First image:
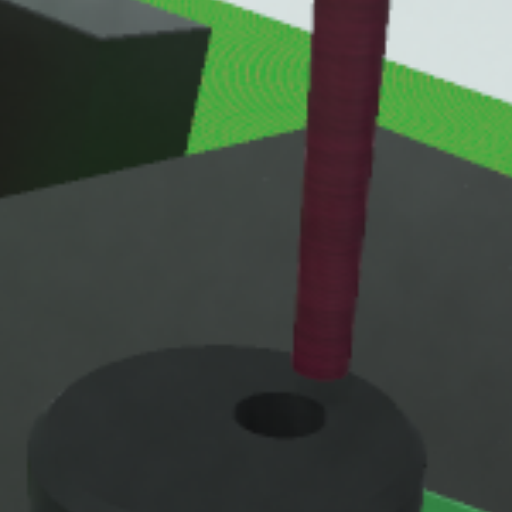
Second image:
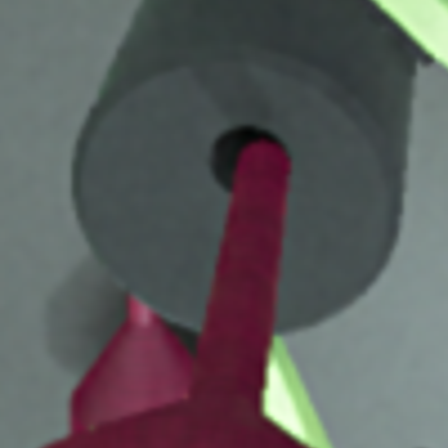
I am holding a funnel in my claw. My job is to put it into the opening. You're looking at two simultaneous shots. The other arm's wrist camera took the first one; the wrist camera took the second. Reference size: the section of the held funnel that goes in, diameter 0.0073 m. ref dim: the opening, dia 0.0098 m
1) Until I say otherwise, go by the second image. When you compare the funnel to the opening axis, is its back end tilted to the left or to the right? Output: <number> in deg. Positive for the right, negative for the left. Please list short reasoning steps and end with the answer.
Tip at (264, 164)
30 mm back along its center line: (239, 323)
If it were straight, that would be at (225, 319)
The difference has a component of 13.8 px to the right
At about 10.32 px/mm, that's 13.8 / 10.32 = 1.3 mm
Its back end leans asin(1.3 / 30) = 2° that way, so its tip points to the left
Answer: 2
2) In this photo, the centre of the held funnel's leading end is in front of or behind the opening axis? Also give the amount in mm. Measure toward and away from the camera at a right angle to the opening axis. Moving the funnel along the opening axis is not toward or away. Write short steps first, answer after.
The second image: tip at (264, 164), opening at (249, 163)
The first image: tip at (320, 366), opening at (280, 414)
Let g be the gap along the axis, d the offset away from the second image's camera, and s the offset to the right in the second image
s ≈ 1.7 mm
In the second image it looks -0.3 mm out along the axis: 0.51 g + 0.86 d - 0.01 s = -0.3
In the first image it looks 5.0 mm out along the axis: 0.88 g - 0.27 d - 0.39 s = 5.0
Solving: g = 5.4 mm, d = -3.5 mm
Answer: in front, 3.5 mm
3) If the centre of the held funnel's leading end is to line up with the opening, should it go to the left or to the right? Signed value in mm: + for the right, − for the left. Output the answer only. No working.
-1.7
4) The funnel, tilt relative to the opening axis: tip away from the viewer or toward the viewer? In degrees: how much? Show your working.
If it were straight, the funnel would be seen about 31° from end-on
It's seen about 31° from end-on
Its back end leans 31 - 31 = 0°
Answer: 0°
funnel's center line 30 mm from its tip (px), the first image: (345, 82)
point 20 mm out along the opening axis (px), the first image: (289, 231)
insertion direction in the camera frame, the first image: [-0.03, 0.95, 0.31]
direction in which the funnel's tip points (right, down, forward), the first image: [-0.05, 0.94, 0.34]
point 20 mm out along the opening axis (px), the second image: (224, 257)
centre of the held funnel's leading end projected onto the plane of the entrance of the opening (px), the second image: (270, 141)
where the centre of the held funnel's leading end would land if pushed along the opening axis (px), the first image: (317, 413)
